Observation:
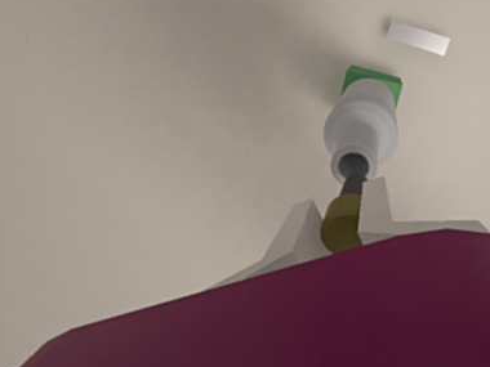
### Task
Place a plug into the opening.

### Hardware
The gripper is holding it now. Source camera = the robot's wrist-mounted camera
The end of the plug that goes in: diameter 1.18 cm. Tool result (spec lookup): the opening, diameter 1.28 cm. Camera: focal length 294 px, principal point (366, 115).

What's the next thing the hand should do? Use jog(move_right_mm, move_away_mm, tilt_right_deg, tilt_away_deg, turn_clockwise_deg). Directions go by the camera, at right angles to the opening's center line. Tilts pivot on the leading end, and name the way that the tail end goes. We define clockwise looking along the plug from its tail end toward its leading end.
jog(-2.8, -3.0, 0, 0, 0)
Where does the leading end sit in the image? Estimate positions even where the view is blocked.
(357, 186)
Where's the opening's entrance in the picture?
(353, 166)
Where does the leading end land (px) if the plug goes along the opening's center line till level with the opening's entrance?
(359, 174)
